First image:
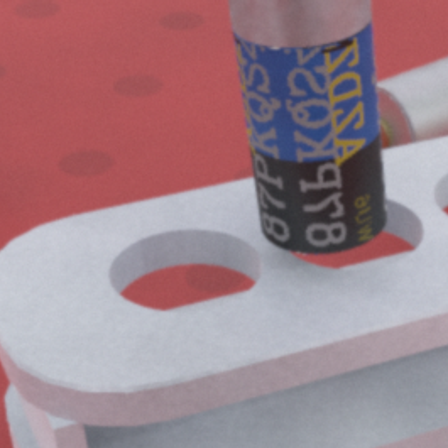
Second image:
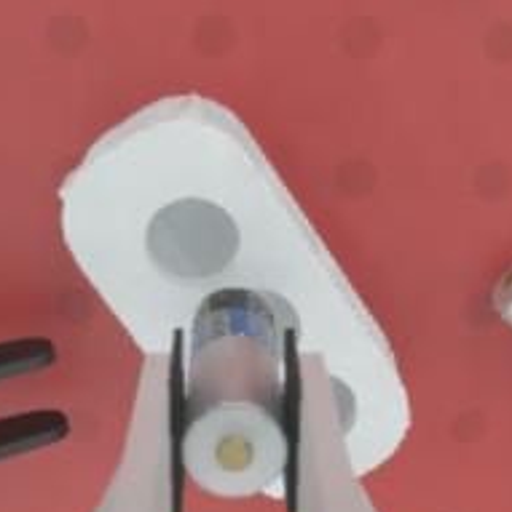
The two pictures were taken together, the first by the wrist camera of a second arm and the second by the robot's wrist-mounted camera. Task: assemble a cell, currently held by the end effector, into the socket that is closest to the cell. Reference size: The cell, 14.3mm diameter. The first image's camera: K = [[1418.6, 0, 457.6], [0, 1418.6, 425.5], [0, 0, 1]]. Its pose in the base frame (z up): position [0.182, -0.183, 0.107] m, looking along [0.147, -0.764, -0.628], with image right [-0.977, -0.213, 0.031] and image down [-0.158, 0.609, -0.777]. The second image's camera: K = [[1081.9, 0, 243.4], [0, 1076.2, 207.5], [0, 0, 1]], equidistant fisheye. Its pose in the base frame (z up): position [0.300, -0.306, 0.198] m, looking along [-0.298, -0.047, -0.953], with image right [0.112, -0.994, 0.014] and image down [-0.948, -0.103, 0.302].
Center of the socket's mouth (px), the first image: (351, 230)
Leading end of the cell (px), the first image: (324, 223)
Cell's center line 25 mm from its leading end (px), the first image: (300, 10)
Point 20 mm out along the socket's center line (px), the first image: (348, 68)
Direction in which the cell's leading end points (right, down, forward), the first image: [0.04, 0.78, 0.63]
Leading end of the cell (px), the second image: (233, 325)
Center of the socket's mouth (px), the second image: (254, 330)
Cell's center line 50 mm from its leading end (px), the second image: (234, 452)
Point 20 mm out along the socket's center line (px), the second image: (257, 380)
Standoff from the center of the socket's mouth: 0.0029 m
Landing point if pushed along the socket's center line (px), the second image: (233, 318)
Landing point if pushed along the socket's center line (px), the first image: (325, 245)
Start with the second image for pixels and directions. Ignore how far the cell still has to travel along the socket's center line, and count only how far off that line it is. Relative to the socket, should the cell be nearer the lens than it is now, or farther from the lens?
Farther
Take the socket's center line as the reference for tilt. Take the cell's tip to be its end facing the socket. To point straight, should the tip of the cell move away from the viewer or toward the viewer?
toward
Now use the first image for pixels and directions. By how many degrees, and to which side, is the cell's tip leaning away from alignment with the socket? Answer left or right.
4 degrees, right
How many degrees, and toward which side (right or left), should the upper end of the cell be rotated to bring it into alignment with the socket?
4° to the right
